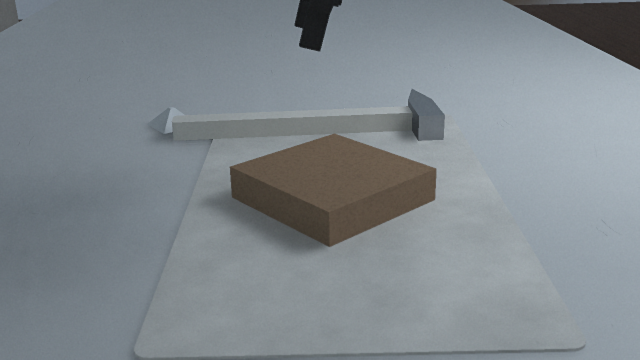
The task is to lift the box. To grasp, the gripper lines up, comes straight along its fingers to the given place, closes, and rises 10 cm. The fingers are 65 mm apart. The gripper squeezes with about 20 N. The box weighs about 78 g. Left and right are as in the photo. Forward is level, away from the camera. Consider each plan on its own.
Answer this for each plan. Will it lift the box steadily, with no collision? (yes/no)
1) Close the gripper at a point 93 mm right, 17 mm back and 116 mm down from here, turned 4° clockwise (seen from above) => no
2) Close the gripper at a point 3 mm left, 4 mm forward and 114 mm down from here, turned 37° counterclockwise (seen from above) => no
